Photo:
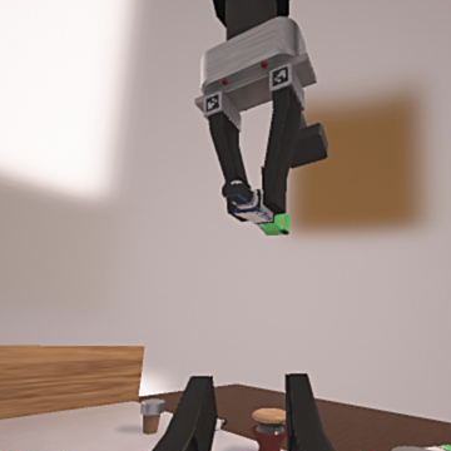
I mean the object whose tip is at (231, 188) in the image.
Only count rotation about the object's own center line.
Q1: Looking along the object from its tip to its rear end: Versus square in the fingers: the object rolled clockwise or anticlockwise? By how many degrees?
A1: 6° clockwise
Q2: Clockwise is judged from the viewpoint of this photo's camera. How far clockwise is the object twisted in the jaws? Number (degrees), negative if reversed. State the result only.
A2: 6
